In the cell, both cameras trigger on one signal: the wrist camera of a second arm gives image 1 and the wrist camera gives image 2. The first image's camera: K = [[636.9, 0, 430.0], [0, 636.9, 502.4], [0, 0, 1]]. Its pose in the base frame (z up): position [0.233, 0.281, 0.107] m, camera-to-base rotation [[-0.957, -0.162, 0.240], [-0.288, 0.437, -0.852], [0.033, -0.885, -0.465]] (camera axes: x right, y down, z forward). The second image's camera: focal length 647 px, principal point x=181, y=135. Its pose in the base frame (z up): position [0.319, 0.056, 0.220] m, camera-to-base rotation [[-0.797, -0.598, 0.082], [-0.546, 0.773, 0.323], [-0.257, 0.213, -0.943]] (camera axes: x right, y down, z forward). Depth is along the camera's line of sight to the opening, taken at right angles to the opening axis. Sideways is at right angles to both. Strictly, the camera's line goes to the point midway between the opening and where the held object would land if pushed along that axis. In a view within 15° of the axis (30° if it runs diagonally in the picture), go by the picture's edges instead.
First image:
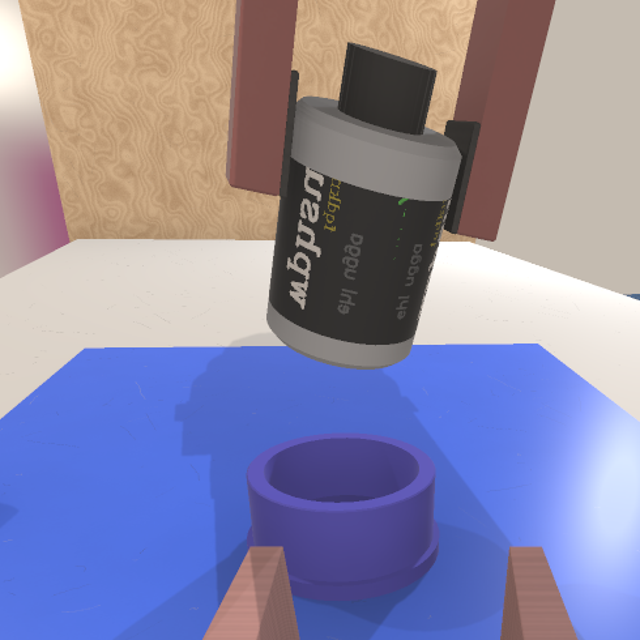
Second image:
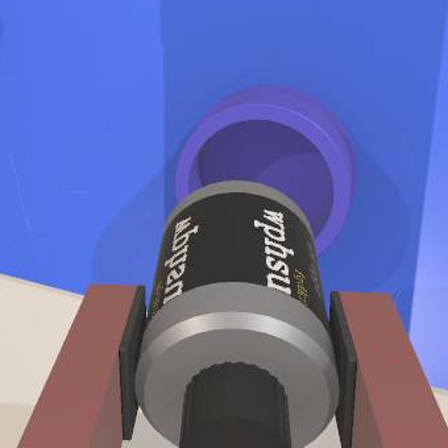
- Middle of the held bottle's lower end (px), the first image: x=339, y=337
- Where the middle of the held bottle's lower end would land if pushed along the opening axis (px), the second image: x=258, y=196
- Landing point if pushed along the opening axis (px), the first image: x=343, y=469
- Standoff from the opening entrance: 38.5 mm
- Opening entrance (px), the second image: x=259, y=191
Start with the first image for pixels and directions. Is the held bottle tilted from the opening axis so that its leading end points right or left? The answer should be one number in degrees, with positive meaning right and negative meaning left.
-12
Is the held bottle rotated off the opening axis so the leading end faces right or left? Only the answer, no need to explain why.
Left
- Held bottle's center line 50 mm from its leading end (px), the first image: x=379, y=129
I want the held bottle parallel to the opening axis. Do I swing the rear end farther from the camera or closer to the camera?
Farther
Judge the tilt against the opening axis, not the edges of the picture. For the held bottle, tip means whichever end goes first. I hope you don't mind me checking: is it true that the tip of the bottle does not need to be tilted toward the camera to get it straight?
No
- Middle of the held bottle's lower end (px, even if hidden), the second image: x=237, y=242
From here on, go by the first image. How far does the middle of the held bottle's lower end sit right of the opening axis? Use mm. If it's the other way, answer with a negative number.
0.3
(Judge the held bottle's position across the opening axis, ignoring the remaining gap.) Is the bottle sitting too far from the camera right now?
No
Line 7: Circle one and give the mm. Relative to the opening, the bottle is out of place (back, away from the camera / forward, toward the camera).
Forward, toward the camera, 1.8 mm
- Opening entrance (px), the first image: x=342, y=466
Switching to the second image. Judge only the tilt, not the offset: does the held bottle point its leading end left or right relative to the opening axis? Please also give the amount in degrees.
Left, 14°
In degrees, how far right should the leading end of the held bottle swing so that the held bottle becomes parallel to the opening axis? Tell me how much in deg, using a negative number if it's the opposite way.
14
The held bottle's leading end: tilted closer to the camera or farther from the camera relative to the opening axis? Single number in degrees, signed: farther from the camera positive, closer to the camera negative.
-8
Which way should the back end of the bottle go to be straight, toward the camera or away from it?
Toward the camera, by 8°.
